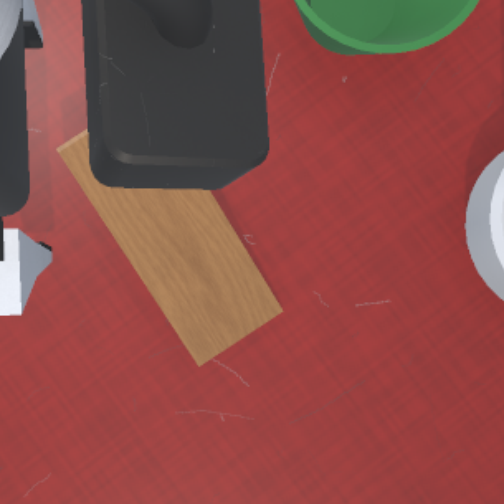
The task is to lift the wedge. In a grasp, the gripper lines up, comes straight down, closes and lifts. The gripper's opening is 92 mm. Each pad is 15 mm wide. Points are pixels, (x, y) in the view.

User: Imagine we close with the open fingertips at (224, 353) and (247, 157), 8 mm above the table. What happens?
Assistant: It slips out of the fingers as they lift.
